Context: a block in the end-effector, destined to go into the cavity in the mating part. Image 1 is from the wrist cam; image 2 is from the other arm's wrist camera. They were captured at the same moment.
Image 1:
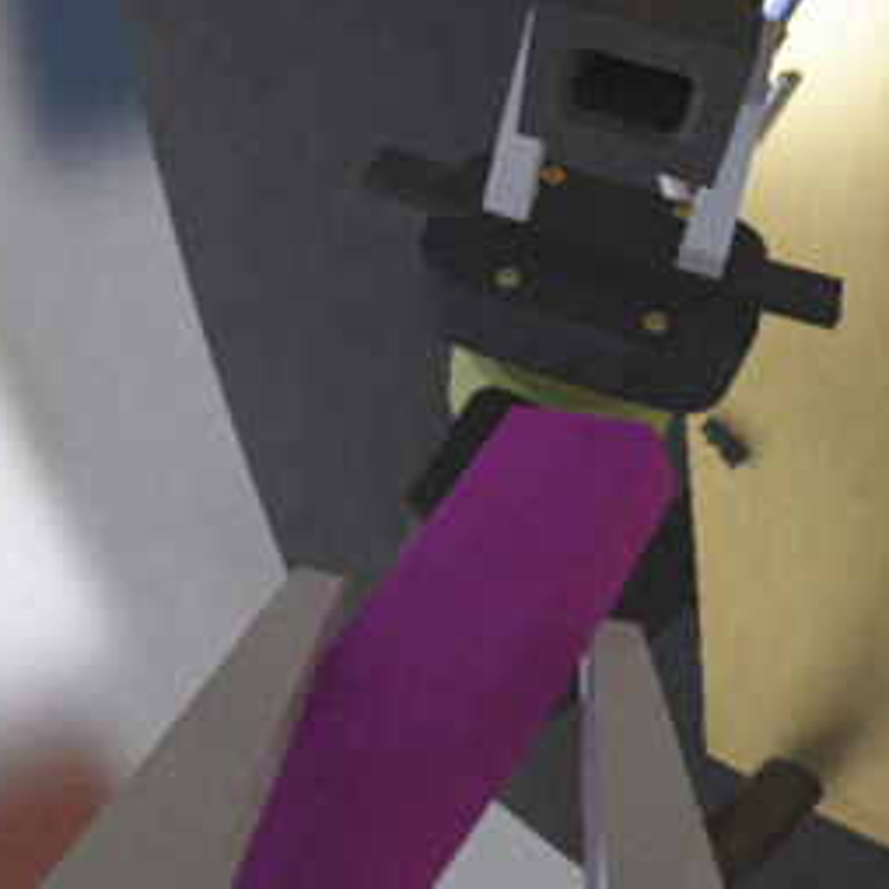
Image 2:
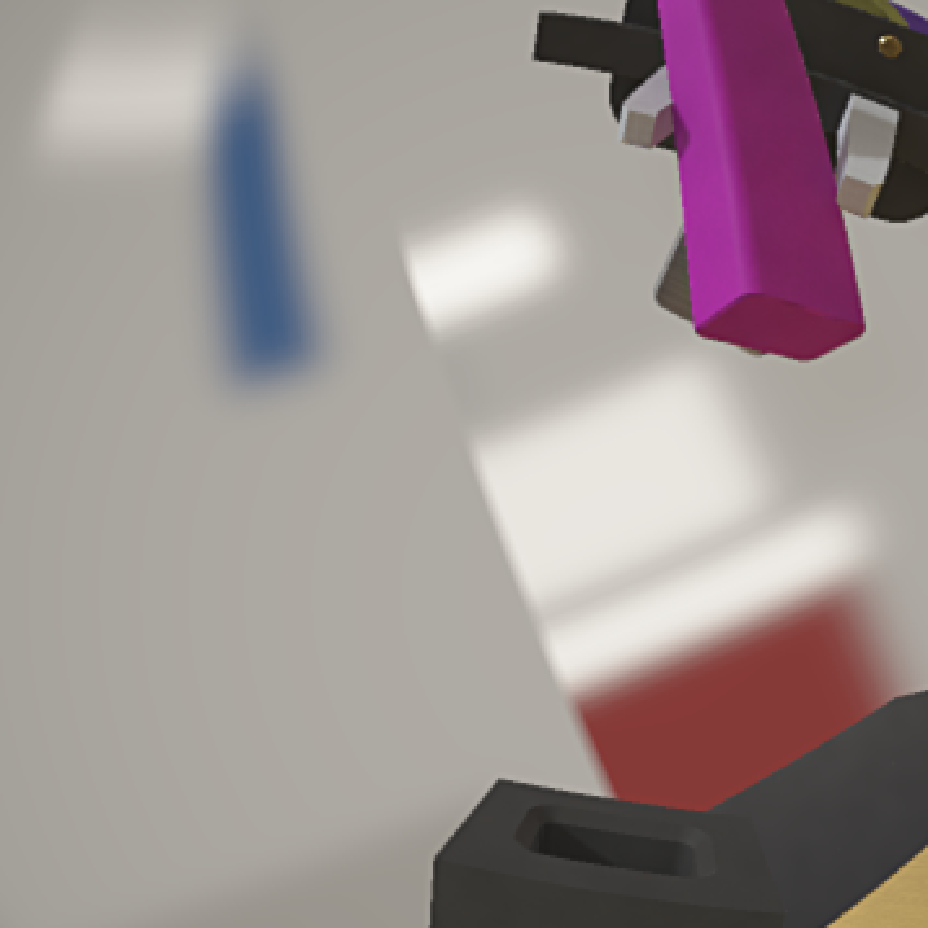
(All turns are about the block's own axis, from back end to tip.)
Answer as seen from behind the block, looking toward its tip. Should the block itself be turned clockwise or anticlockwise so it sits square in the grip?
clockwise
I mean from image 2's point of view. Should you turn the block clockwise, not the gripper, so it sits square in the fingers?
no
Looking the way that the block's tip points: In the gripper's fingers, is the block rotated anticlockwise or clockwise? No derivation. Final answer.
anticlockwise
